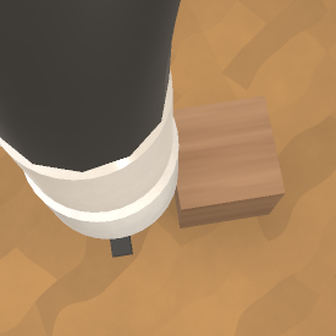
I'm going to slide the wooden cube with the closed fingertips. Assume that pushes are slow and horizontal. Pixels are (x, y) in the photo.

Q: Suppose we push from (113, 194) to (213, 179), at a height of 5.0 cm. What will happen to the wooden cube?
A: It slides, and turns counterclockwise by about 10° (seen from above).
